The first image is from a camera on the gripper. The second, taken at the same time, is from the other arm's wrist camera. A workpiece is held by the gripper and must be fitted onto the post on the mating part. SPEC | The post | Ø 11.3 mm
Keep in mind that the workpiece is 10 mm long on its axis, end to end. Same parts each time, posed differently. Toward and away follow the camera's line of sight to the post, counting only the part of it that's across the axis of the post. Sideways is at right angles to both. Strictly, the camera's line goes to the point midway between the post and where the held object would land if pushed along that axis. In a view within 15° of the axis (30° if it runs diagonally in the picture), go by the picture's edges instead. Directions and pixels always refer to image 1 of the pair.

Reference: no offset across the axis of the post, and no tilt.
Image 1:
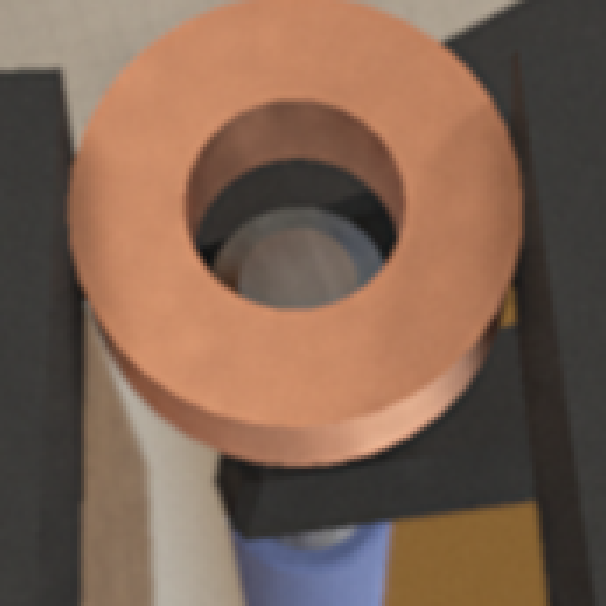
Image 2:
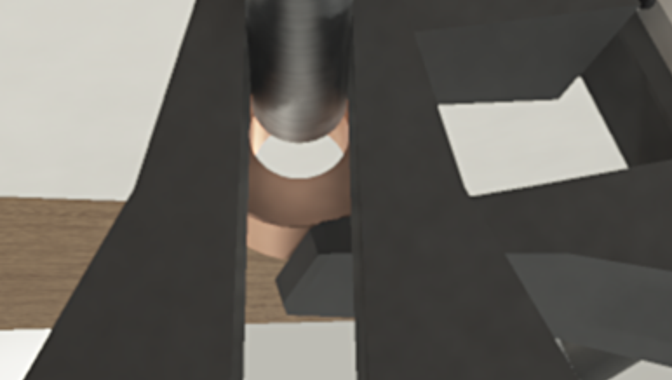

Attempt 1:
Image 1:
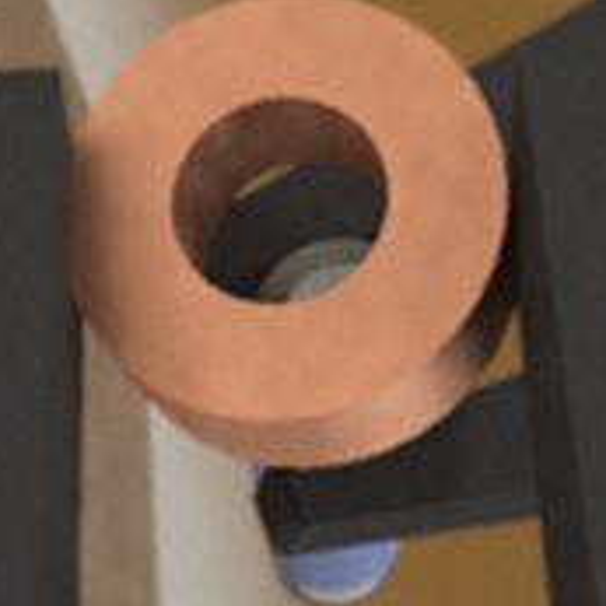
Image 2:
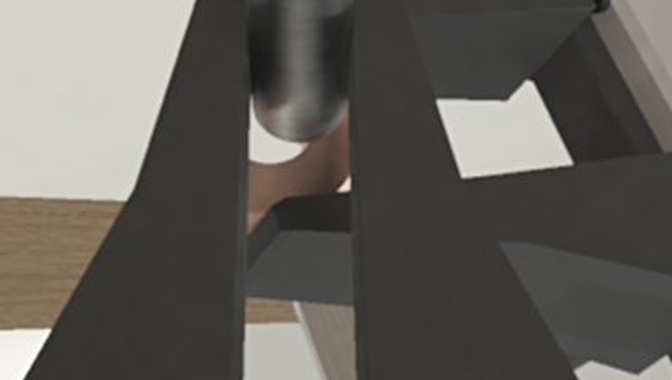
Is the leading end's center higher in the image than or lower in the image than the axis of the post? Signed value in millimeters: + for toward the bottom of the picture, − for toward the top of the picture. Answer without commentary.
-3.5
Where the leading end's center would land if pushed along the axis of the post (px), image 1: (310, 268)
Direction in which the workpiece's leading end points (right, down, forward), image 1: [0.20, 0.41, 0.89]

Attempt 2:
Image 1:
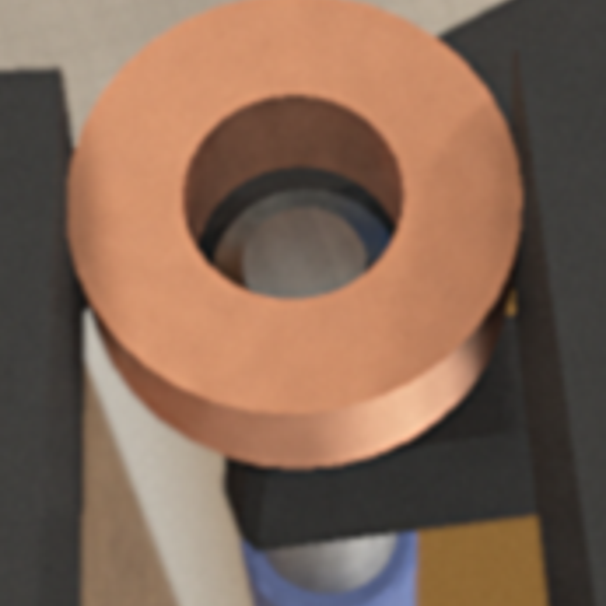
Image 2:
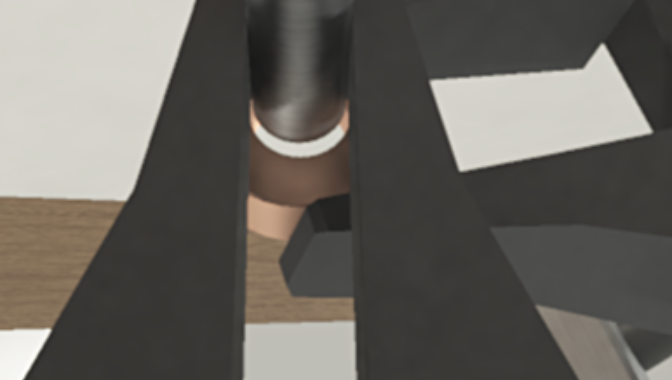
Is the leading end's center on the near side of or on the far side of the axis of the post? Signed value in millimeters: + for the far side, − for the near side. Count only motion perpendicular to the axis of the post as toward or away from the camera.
-0.2
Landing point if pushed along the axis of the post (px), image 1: (299, 268)
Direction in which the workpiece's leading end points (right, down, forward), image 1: [0.06, 0.45, 0.89]

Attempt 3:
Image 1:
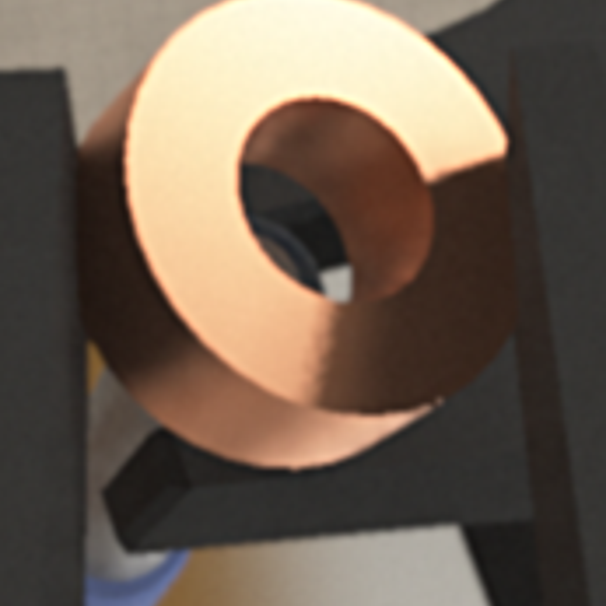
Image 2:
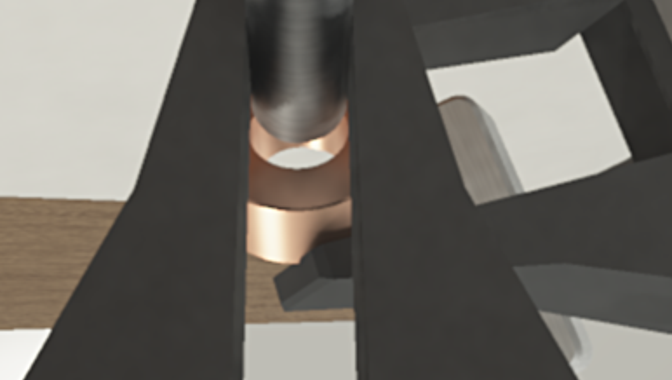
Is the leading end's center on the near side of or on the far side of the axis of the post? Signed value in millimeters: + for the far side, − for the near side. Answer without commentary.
0.0
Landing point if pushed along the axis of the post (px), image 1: (241, 288)
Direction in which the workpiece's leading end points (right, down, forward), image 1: [-0.42, 0.41, 0.81]
